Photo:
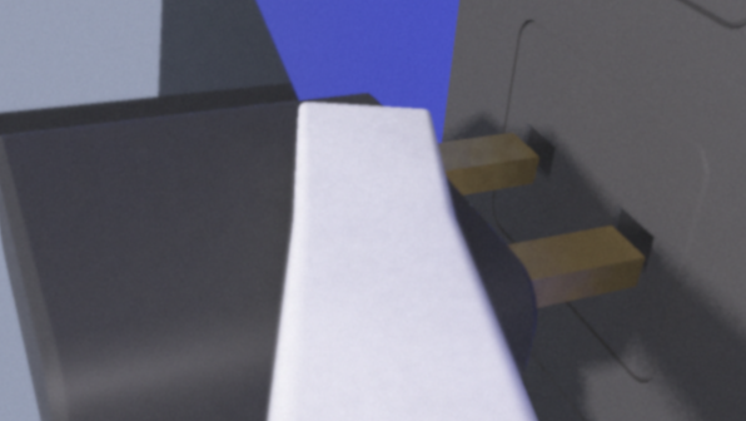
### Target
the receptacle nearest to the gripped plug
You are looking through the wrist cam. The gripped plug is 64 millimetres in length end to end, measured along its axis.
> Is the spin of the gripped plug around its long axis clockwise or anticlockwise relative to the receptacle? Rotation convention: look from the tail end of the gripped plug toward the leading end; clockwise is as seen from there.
Clockwise
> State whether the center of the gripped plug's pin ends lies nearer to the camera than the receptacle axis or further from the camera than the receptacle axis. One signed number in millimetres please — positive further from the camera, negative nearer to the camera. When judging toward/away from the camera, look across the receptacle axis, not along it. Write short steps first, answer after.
Leading end at (573, 202), receptacle at (581, 192)
Gap along the axis ≈ 4.6 mm
Pushed straight in, it lands at (605, 197)
Its miss has a component of 23.2 px nearer to the camera
Scale that way ≈ 4.48 px/mm
Offset = 23.2 / 4.48 = 5.2 mm
=> -5.2
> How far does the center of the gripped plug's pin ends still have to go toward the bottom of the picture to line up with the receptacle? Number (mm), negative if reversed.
-1.2
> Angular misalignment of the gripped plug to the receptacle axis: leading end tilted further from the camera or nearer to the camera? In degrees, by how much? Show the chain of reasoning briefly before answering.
If it were straight, the gripped plug would be seen about 58° from end-on
It's seen about 56° from end-on
Its tail end leans 58 - 56 = 2° nearer to the camera, so its leading end points further from the camera
=> Further, 2°
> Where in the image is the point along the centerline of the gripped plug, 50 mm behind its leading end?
(165, 273)
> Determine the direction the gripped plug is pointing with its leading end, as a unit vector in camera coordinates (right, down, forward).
[0.92, -0.14, 0.36]
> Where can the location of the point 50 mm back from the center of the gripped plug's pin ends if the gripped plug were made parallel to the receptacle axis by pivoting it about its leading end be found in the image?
(161, 267)
